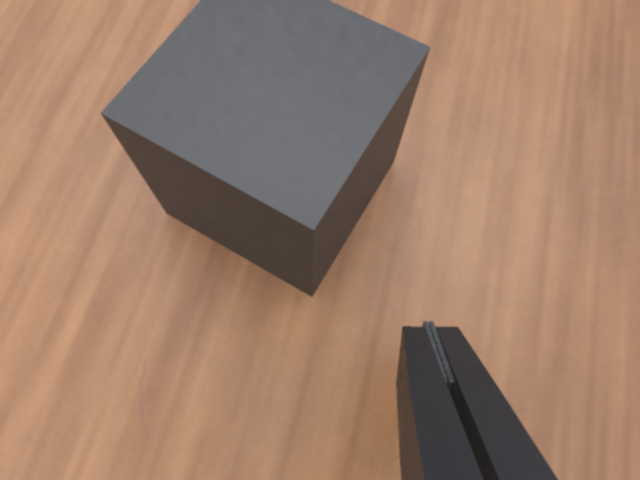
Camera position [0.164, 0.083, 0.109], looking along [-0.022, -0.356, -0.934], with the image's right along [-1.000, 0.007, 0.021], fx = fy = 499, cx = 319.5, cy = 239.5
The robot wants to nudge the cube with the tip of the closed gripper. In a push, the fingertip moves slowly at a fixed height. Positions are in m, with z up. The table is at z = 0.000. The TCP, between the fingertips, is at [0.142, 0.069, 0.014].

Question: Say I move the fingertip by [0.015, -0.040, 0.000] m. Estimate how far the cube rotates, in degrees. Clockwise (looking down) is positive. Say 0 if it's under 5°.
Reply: -20

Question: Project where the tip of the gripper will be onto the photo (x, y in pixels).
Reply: [338, 162]

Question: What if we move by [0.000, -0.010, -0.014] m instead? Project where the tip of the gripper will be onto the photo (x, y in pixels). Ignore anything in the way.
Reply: [407, 312]

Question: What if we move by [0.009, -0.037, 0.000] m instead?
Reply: [367, 176]
